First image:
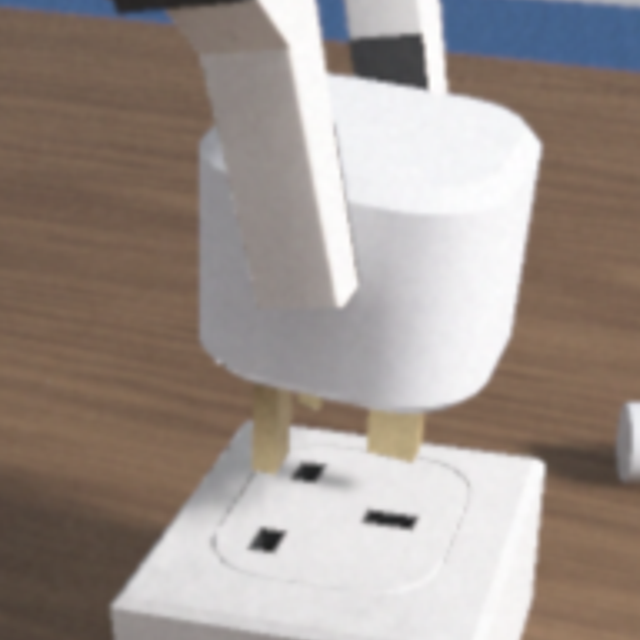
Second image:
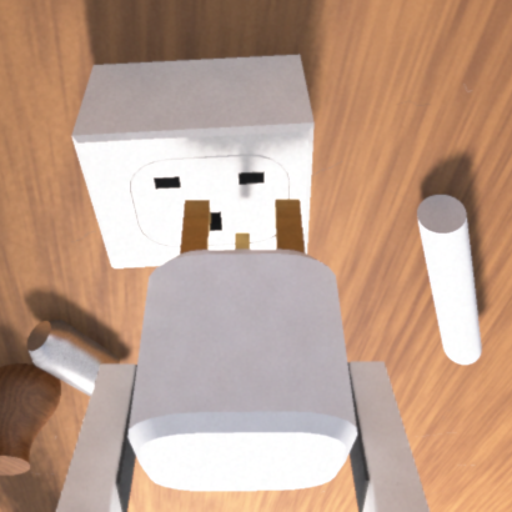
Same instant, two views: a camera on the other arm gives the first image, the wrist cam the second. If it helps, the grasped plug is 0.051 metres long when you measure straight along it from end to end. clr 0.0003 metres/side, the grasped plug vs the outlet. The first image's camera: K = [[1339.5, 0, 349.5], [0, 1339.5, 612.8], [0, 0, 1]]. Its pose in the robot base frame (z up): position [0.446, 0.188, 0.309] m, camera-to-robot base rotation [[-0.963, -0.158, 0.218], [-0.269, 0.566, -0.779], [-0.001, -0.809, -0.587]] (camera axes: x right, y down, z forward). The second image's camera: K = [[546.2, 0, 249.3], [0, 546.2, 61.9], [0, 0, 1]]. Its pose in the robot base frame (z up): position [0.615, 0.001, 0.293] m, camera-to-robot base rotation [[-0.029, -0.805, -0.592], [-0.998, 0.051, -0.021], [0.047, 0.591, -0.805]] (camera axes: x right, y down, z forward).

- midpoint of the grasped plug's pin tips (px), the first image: (348, 443)
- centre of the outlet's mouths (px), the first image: (345, 513)
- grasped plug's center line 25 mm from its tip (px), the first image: (360, 302)
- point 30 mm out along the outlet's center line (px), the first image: (344, 340)
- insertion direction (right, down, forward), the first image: [0.00, 0.81, 0.59]
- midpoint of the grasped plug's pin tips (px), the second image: (242, 223)
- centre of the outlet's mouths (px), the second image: (212, 204)
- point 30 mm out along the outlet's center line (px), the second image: (210, 309)
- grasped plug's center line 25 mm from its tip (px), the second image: (242, 322)
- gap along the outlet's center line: 8 mm
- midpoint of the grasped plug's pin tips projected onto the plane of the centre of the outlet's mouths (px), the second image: (241, 198)
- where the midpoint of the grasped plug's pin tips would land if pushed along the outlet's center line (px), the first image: (348, 487)
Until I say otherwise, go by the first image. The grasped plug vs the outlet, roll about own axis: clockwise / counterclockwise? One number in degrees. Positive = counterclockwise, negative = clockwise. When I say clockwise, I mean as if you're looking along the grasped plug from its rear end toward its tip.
-2
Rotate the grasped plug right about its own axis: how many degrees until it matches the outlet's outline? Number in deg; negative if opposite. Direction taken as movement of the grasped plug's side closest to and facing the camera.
2
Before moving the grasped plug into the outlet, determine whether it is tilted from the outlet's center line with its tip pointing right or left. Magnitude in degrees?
4° left
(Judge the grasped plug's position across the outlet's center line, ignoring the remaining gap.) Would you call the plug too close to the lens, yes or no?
No
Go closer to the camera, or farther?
Closer.
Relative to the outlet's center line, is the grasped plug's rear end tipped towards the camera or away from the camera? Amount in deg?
3° towards
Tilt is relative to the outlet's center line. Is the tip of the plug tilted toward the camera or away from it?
away
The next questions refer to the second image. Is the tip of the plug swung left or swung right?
It's swung right.
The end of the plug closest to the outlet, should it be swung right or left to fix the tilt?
It should be swung left.
